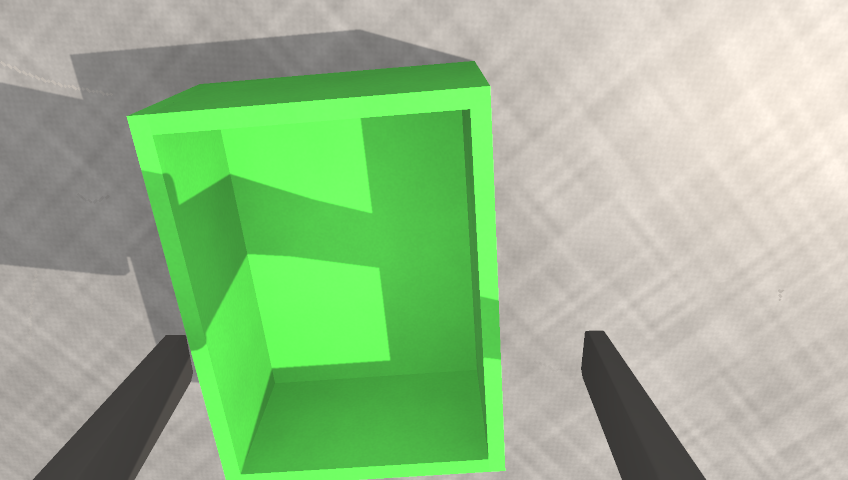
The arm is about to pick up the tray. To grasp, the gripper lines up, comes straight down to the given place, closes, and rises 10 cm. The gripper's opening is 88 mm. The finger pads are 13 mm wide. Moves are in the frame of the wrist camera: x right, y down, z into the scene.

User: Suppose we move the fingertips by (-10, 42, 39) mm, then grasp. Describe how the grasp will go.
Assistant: The fingers miss it, and close on air.

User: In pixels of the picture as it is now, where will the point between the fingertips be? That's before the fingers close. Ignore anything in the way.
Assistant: (358, 472)

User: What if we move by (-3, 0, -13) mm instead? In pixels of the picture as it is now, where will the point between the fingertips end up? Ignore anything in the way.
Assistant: (364, 364)
